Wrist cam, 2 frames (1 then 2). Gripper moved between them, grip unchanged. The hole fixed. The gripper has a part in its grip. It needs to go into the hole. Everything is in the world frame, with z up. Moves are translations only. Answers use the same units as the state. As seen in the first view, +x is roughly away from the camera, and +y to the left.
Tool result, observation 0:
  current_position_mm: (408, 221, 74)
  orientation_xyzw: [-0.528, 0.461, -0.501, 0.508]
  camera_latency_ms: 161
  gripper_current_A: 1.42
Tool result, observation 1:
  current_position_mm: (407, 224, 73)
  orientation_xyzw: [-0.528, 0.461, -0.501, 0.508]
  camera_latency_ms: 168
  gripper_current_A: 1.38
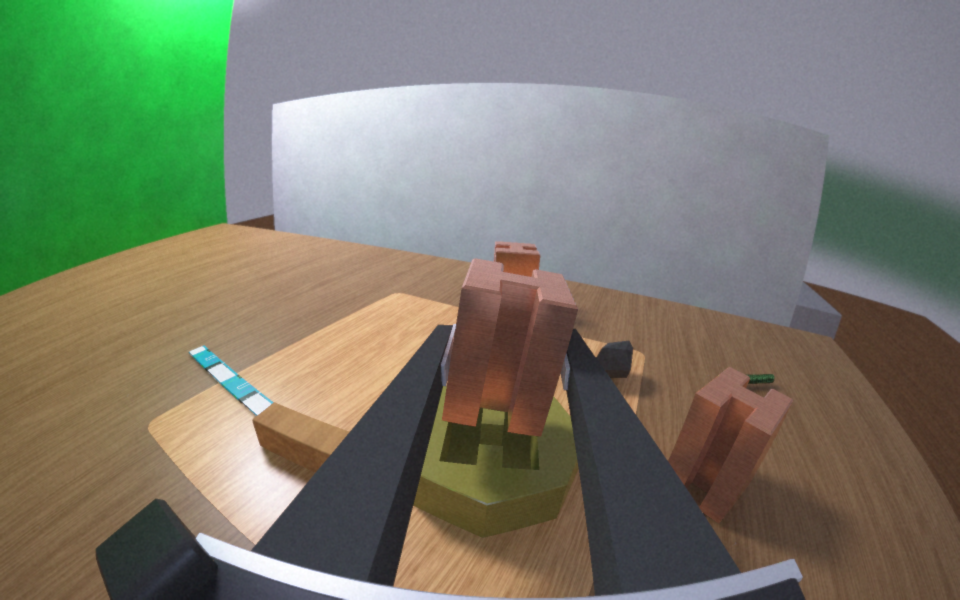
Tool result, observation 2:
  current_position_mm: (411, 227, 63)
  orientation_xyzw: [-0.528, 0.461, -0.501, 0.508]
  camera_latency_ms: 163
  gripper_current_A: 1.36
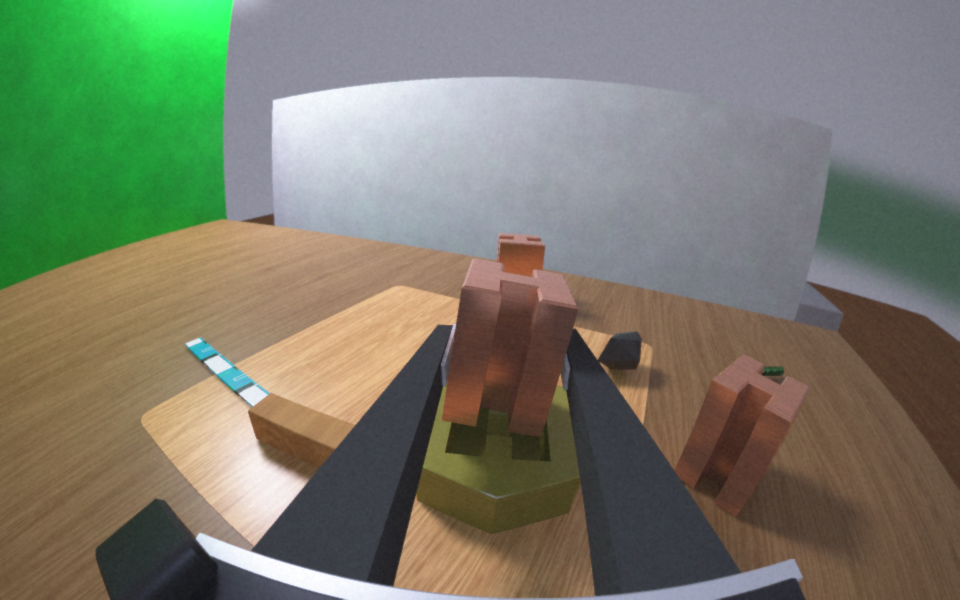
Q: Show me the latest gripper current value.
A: 1.36 A

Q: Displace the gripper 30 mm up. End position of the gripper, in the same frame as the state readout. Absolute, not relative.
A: (411, 227, 93)

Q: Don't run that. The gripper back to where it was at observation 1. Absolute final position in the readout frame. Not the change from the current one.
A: (407, 224, 73)
